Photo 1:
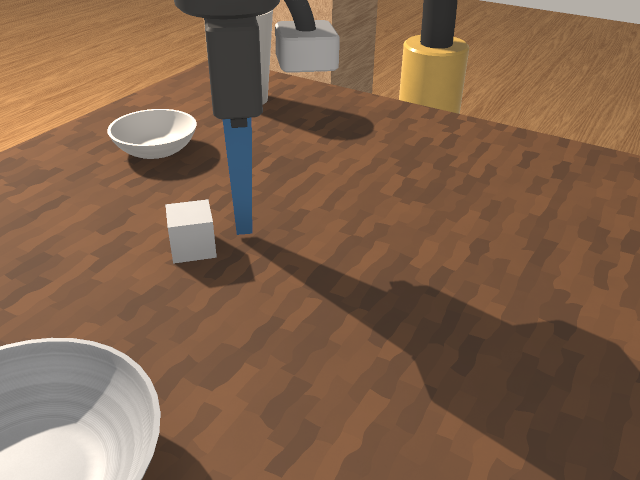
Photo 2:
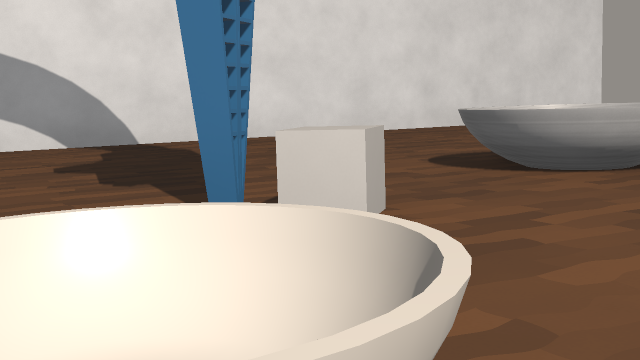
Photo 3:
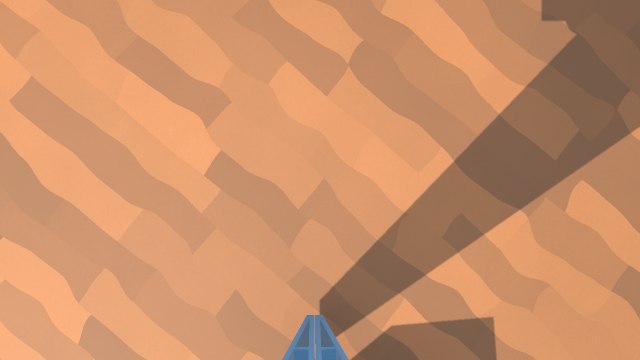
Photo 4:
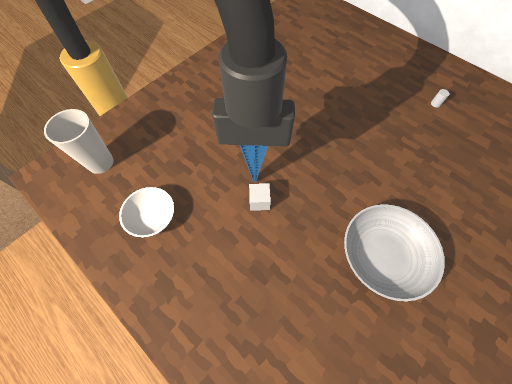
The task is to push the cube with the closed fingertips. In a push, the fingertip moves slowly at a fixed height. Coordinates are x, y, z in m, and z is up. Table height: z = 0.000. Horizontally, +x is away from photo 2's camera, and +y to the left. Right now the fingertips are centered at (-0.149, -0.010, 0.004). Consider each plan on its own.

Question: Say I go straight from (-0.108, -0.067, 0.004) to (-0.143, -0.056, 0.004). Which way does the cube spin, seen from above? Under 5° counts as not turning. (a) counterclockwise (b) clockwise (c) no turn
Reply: c

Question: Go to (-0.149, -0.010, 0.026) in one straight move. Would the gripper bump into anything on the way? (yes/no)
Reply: no

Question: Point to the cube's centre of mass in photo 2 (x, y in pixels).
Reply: (333, 171)

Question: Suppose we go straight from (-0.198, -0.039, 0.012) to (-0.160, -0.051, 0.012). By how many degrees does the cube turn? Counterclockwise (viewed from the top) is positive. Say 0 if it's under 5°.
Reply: 0

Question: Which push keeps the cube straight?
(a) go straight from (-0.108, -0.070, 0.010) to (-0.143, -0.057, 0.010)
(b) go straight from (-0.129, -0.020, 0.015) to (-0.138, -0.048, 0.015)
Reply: (a)

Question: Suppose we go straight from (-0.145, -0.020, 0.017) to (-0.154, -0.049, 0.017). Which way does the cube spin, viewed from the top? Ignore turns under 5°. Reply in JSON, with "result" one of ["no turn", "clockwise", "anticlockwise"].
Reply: {"result": "no turn"}

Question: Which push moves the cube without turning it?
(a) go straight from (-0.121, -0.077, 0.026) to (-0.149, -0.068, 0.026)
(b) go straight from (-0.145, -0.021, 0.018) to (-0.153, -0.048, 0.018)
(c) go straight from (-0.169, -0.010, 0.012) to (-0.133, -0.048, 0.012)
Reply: (b)

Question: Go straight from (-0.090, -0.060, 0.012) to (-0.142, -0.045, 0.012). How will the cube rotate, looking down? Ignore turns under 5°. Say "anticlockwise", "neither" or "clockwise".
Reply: anticlockwise

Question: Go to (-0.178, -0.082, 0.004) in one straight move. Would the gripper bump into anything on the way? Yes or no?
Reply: Yes
